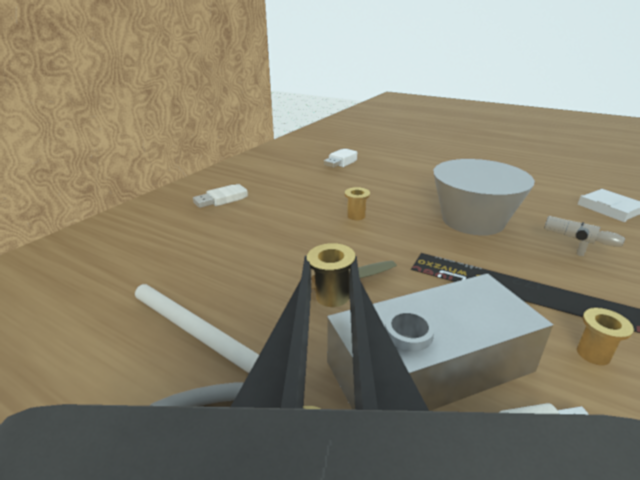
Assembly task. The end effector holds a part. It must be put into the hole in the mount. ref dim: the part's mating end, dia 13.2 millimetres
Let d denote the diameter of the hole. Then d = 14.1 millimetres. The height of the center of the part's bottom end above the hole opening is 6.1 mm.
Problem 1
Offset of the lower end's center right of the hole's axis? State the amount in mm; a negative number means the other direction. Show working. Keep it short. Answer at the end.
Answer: Lower end at (332, 296), hole at (409, 325)
Gap along the axis ≈ 6.1 mm
Pushed straight in, it lands at (332, 308)
Its miss has a component of 78.2 px left
Scale that way ≈ 2.59 px/mm
Offset = 78.2 / 2.59 = 30.2 mm
=> -30.2

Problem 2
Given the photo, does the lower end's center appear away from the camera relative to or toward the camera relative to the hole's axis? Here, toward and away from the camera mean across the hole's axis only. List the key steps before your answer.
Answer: Lower end at (332, 296), hole at (409, 325)
Gap along the axis ≈ 6.1 mm
Pushed straight in, it lands at (332, 308)
Its miss has a component of 9.1 px away from the camera
Scale that way ≈ 1.7 px/mm
Offset = 9.1 / 1.7 = 5.4 mm
=> Away

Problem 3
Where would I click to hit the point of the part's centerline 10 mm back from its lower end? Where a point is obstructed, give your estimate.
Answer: (331, 275)

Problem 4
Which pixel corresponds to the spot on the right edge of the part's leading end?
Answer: (349, 297)

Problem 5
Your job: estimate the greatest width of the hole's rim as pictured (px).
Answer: 38

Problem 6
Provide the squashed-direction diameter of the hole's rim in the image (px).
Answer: 25

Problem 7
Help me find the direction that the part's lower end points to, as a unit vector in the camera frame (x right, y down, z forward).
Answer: [0.05, 0.86, 0.50]

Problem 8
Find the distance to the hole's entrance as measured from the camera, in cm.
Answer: 16.3 cm

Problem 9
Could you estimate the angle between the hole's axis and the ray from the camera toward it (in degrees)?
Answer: 49
